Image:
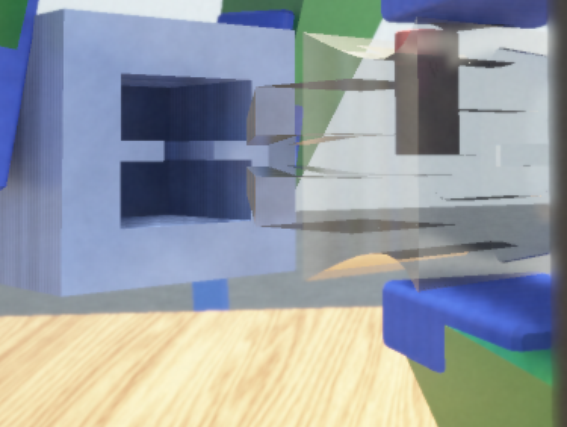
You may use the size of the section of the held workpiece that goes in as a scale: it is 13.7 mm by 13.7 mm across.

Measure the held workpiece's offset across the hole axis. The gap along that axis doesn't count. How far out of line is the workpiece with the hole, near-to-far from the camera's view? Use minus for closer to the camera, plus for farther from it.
+7.3 mm
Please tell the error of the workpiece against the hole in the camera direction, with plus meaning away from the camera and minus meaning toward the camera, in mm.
+7.3 mm
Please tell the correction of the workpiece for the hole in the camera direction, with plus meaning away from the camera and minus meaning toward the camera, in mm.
-7.3 mm
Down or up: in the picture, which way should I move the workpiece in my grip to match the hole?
up
